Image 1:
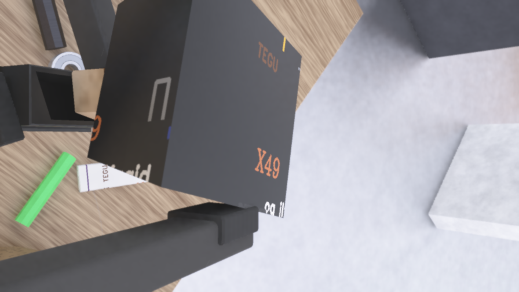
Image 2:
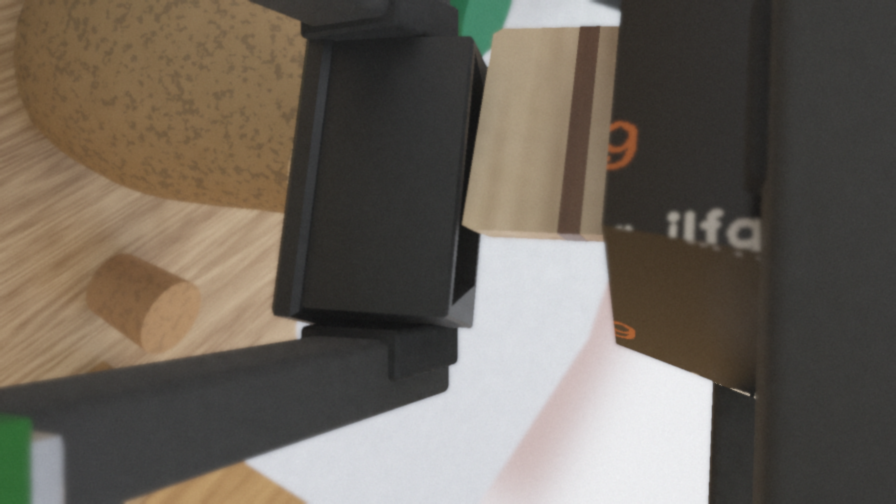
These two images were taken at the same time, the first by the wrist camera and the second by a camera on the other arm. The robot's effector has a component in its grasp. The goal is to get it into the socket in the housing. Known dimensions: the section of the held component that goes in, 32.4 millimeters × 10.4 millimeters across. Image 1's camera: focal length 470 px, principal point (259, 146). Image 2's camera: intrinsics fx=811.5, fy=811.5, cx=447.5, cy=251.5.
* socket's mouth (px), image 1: (89, 100)
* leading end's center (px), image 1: (109, 107)
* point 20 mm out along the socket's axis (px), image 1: (144, 98)
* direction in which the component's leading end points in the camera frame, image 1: [-0.89, -0.02, 0.45]
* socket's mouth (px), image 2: (473, 187)
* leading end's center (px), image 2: (485, 143)
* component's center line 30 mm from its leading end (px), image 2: (706, 146)
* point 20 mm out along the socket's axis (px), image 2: (621, 191)
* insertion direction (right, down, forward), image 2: [-0.96, -0.05, 0.26]
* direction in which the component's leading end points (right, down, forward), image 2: [-0.96, -0.05, 0.26]
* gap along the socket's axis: 0.6 mm
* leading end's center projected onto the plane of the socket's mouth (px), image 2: (480, 143)
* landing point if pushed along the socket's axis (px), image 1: (107, 107)

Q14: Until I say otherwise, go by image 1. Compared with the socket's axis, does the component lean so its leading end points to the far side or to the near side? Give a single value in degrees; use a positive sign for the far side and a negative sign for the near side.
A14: 0

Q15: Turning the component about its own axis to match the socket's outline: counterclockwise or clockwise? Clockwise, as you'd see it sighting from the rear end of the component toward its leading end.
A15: counterclockwise

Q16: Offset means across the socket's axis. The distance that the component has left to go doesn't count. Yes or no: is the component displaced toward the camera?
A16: No

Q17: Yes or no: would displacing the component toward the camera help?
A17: Yes

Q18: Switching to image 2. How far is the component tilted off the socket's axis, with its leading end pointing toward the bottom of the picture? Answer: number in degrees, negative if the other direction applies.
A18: 0
